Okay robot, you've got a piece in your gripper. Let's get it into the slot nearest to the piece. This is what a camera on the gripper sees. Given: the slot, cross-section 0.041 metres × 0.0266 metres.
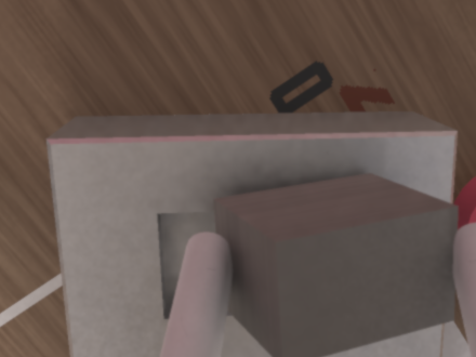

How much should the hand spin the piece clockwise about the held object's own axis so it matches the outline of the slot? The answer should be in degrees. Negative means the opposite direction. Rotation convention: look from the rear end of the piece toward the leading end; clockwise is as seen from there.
2.8

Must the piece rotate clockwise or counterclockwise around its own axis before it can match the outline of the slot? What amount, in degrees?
Clockwise, 2.8°
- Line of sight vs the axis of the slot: 19.5°
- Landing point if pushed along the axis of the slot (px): [294, 228]
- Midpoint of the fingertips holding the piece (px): [340, 250]

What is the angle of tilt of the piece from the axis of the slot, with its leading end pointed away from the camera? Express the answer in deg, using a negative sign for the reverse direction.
-5.7

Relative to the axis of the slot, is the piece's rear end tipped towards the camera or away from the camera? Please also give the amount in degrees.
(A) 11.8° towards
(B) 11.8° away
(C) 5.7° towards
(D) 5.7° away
D
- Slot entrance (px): [246, 264]

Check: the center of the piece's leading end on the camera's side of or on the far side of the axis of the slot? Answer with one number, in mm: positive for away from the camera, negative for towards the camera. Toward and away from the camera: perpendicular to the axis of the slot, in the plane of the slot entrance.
-5.2

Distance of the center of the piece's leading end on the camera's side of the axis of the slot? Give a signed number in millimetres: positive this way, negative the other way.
5.2
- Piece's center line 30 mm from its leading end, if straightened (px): [318, 283]

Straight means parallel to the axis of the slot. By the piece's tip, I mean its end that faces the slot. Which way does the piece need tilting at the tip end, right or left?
Right
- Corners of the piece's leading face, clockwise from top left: [212, 198], [370, 173], [371, 270], [222, 304]
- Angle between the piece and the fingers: 33.6°
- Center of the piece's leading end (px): [298, 237]
